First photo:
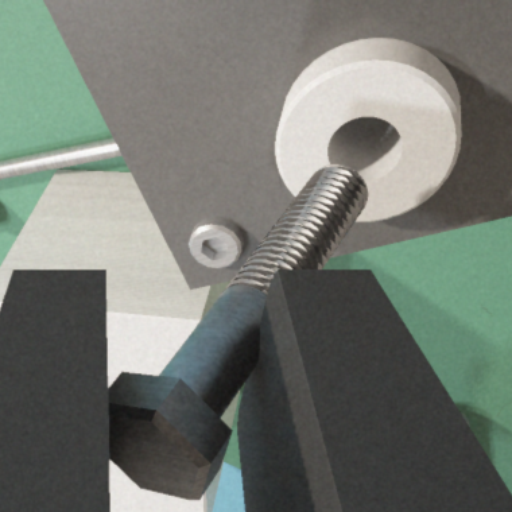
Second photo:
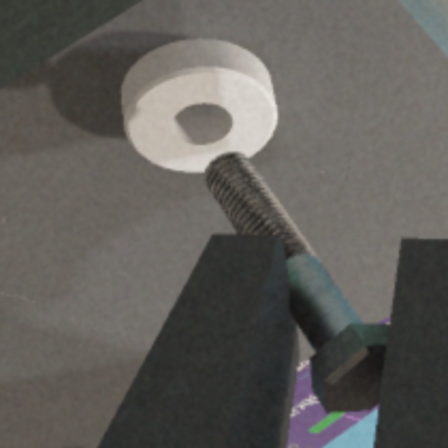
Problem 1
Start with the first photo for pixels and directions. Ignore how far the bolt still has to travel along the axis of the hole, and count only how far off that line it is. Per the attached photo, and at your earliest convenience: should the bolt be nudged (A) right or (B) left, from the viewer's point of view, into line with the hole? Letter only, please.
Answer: A

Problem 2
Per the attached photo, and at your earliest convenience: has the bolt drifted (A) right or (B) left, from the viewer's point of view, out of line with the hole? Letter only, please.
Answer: B

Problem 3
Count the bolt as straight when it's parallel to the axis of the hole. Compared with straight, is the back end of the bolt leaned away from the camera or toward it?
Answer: Away from the camera

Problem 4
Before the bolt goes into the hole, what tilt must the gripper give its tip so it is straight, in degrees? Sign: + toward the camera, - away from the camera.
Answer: -2°

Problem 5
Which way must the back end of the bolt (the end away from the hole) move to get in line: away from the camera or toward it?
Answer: Toward it

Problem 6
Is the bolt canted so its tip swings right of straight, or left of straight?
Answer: Right
